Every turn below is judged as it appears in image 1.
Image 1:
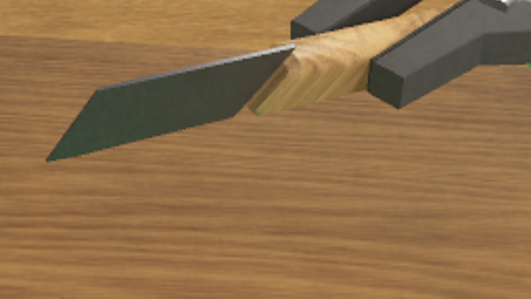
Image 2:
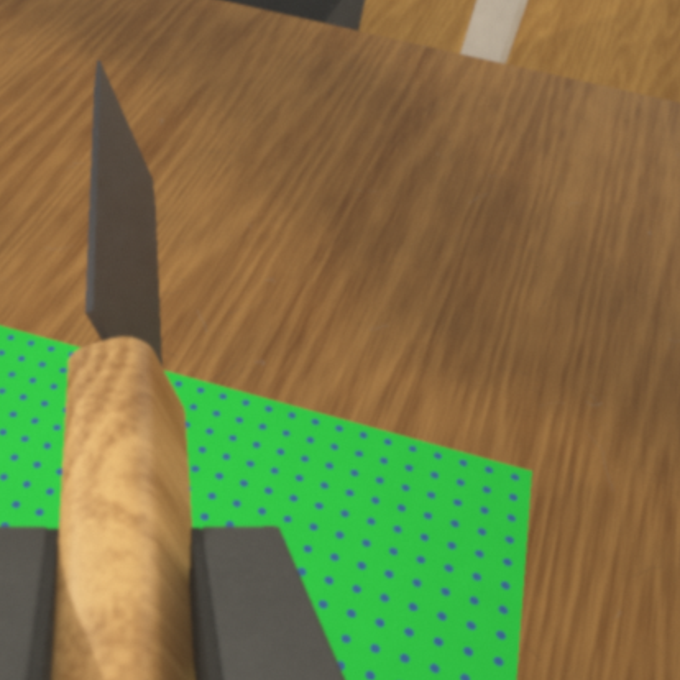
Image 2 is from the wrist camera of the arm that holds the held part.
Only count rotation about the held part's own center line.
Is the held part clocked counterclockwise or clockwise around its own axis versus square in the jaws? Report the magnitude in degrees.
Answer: 21° clockwise
